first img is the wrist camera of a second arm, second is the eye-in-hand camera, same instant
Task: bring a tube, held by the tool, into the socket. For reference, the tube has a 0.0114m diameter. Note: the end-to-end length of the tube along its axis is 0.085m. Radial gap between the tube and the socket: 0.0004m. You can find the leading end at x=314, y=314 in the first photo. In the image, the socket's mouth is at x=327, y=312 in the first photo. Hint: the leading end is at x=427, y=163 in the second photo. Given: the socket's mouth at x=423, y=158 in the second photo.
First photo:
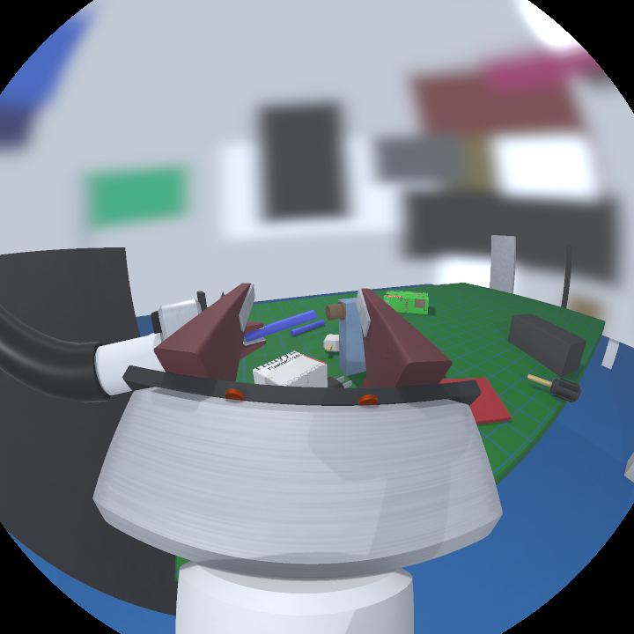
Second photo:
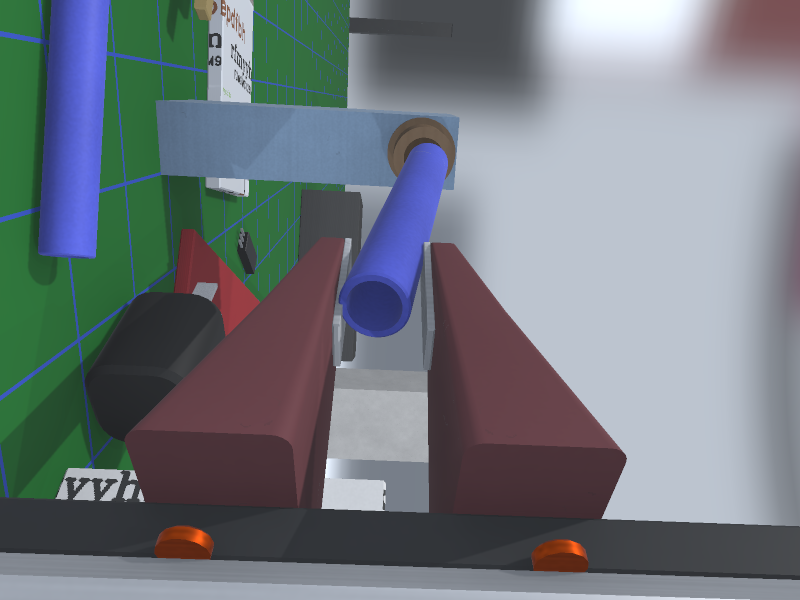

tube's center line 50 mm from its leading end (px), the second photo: x=404, y=226
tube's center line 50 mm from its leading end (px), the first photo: x=274, y=327
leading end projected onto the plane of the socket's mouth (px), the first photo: x=327, y=312
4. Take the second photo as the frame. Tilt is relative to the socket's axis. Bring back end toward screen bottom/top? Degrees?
Toward screen top, 9°
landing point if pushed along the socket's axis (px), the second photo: x=424, y=157
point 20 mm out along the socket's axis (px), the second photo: x=427, y=165
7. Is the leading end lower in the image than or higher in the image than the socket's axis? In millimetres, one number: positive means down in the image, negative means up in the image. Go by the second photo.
-0.3
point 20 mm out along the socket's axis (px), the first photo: x=312, y=314
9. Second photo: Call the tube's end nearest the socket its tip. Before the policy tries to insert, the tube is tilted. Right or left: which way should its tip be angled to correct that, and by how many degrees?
Left, 8 degrees
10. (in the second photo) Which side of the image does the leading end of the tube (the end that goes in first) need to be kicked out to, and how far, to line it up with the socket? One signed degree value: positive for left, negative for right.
8°
